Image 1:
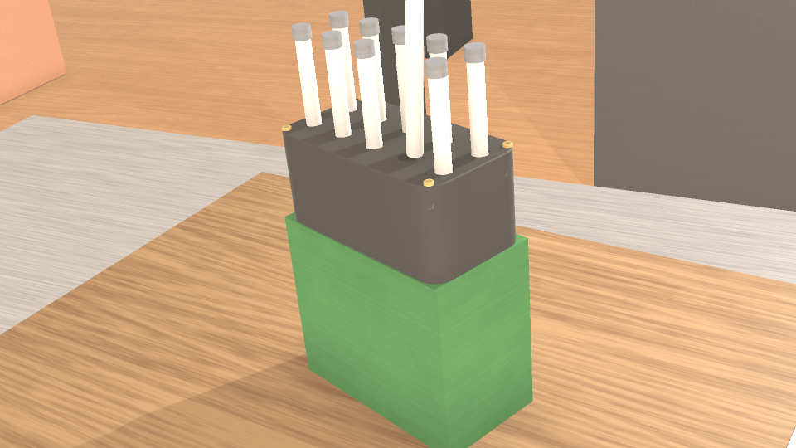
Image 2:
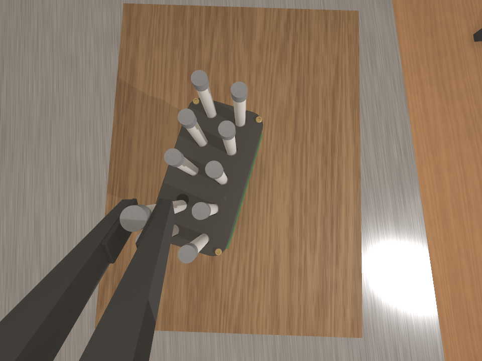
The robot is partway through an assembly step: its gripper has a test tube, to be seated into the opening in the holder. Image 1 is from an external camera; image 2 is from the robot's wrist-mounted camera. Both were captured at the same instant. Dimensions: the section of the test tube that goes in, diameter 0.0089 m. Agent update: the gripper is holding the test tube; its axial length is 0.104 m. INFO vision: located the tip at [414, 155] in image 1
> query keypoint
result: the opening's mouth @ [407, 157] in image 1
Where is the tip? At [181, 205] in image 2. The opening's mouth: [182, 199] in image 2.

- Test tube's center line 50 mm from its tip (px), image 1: [414, 60]
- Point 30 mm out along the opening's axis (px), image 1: [403, 103]
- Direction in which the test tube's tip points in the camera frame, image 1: [0.01, 0.90, 0.44]
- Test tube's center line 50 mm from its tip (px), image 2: [166, 209]
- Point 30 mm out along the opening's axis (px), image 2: [172, 199]
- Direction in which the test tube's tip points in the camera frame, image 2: [-0.07, 0.05, 1.00]
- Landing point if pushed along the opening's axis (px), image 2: [182, 205]
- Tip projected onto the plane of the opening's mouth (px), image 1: [415, 158]
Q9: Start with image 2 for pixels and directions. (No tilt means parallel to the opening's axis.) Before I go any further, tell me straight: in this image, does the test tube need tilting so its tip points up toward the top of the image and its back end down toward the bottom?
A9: No
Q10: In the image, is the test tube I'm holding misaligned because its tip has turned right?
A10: No
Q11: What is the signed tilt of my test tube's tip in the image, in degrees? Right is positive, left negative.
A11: -4°
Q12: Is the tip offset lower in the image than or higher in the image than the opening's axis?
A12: Lower
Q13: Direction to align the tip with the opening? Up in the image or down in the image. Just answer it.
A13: Up
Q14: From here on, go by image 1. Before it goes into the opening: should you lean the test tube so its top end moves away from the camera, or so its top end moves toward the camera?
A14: toward
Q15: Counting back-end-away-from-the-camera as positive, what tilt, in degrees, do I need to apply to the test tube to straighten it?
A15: -2 degrees
